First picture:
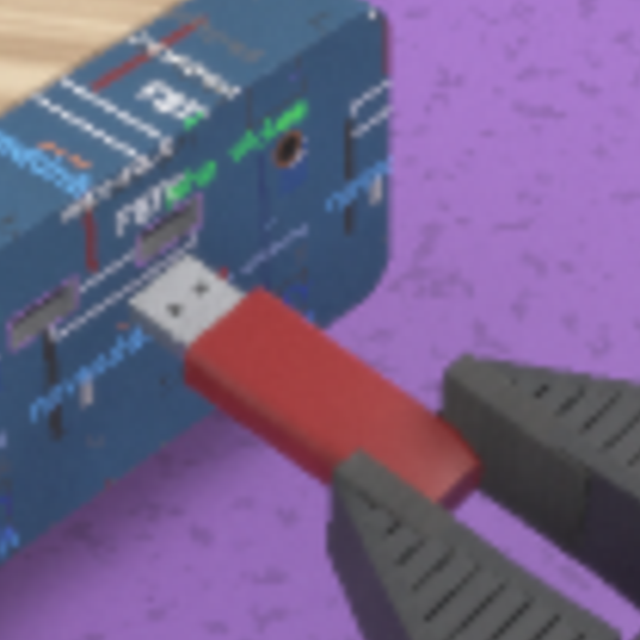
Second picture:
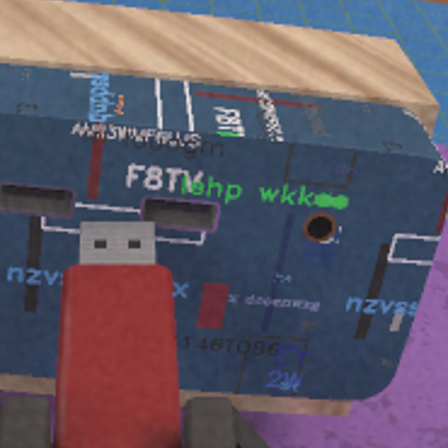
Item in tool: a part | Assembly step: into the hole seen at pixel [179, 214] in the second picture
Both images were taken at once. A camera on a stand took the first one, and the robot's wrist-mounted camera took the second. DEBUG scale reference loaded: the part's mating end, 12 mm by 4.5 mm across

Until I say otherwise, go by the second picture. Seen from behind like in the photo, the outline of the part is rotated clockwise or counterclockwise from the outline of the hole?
counterclockwise

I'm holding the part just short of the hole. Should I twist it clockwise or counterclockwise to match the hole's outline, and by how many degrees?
Clockwise, 6 degrees.

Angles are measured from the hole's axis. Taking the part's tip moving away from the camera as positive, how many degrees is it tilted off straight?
-10°

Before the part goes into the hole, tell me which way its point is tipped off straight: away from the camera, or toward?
Toward

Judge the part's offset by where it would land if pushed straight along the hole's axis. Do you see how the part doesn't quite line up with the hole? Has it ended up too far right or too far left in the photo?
It's ended up too far left.

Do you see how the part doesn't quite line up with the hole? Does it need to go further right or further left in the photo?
It needs to go further right.

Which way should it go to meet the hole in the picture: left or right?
Right

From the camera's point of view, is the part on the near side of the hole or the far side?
The near side.

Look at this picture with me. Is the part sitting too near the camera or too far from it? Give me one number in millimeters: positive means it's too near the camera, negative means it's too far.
+1.9 mm

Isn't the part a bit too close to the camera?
Yes
